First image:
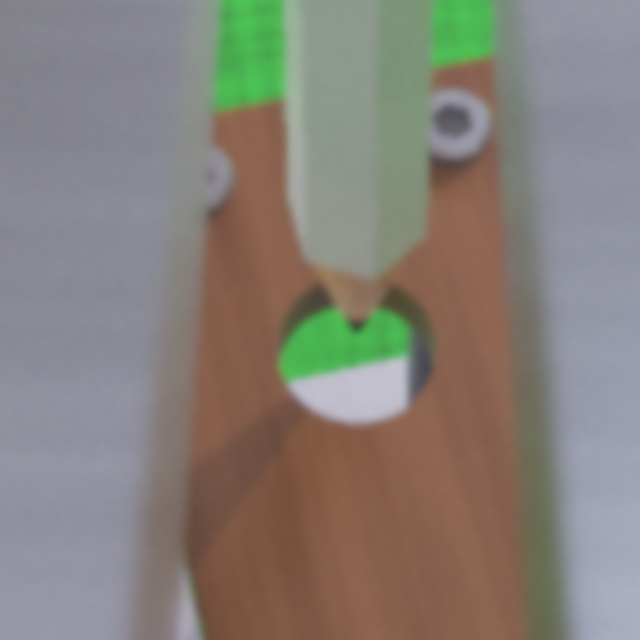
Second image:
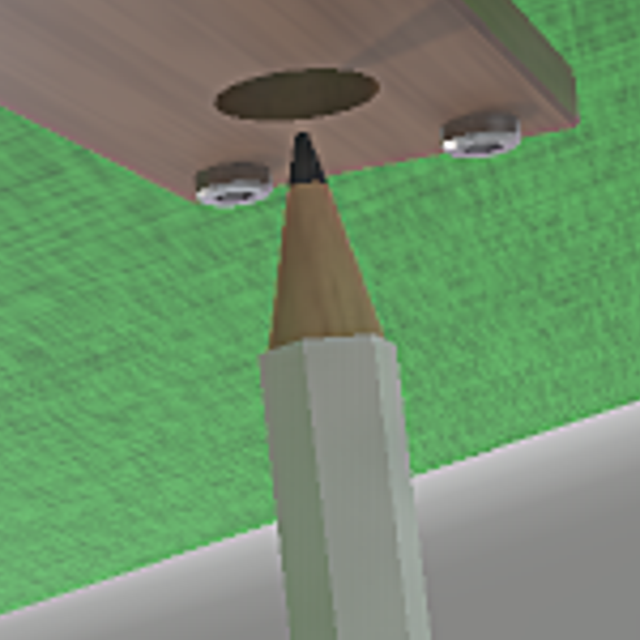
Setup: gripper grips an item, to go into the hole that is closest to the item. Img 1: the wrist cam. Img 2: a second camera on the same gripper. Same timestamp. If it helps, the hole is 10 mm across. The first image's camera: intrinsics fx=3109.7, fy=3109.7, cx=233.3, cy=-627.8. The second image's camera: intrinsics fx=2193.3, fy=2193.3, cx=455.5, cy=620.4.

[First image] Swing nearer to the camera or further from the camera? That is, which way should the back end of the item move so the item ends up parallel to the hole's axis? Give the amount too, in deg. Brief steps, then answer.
If it were straight, the item would be seen about 28° from end-on
It's seen about 28° from end-on
Its back end leans 28 - 28 = 0°
Answer: 0 degrees
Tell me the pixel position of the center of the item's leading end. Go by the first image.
(356, 327)
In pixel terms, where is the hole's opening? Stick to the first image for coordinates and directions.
(356, 346)
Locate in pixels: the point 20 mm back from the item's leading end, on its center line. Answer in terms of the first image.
(357, 154)
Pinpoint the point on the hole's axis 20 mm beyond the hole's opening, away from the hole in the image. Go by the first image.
(358, 176)
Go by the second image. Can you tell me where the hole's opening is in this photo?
(297, 96)
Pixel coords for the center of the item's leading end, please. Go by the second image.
(301, 134)
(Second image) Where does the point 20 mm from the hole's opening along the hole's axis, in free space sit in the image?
(334, 424)
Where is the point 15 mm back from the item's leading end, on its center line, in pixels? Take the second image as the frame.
(330, 380)
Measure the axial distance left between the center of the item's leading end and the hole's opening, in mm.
2.4
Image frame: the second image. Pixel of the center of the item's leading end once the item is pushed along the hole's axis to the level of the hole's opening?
(297, 96)
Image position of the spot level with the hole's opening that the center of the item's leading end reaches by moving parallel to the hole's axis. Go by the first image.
(356, 346)
